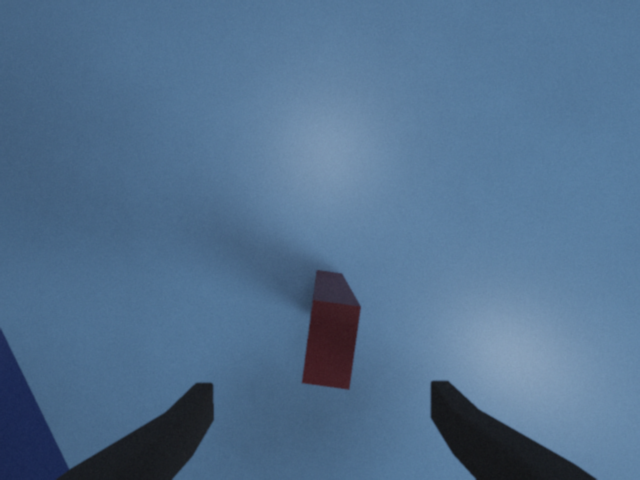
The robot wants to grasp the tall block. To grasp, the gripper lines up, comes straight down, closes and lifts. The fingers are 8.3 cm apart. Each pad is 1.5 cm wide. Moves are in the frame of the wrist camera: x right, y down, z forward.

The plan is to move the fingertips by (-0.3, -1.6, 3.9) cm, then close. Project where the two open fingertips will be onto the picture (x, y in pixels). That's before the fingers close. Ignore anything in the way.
(231, 332) and (398, 330)

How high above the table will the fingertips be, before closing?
9.1 cm

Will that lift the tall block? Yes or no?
Yes

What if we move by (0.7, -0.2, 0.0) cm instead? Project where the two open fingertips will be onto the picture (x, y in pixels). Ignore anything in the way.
(232, 396) and (449, 394)

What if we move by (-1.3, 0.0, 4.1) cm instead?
(212, 363) and (377, 362)

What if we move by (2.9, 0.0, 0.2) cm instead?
(289, 401) and (502, 399)

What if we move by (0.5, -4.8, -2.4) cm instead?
(204, 286) and (470, 284)
